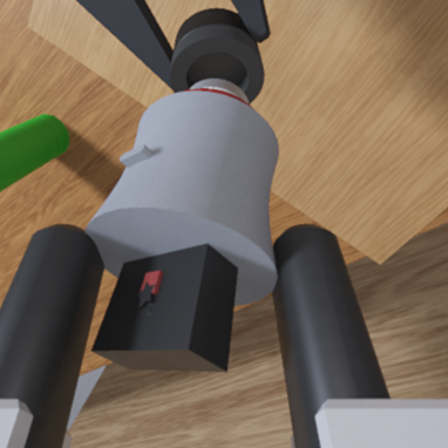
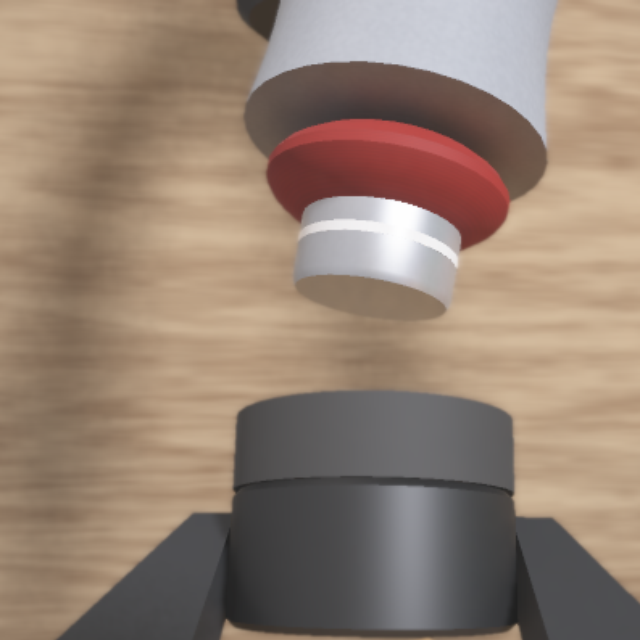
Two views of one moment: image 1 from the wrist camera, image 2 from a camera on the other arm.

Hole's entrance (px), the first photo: (217, 79)
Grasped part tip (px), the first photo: (217, 103)
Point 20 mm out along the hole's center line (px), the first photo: (219, 116)
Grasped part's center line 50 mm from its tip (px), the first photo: (179, 256)
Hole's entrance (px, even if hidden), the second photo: (374, 423)
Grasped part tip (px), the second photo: (370, 300)
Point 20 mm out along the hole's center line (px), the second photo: (377, 273)
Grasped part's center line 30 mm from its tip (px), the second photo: (406, 76)
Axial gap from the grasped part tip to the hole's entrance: 15.7 mm
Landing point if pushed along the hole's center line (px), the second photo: (368, 420)
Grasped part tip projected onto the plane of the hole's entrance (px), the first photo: (216, 75)
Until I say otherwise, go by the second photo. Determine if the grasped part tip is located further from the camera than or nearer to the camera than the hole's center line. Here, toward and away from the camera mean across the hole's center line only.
Nearer
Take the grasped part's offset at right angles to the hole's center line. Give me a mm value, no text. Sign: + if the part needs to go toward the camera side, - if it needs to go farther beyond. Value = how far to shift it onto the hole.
-1.7
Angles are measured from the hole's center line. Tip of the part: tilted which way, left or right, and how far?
8° to the left
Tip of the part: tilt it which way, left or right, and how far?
8° to the right
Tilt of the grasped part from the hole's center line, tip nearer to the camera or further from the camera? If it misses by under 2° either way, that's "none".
Further
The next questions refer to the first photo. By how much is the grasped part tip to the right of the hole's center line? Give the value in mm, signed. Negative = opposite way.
-0.3
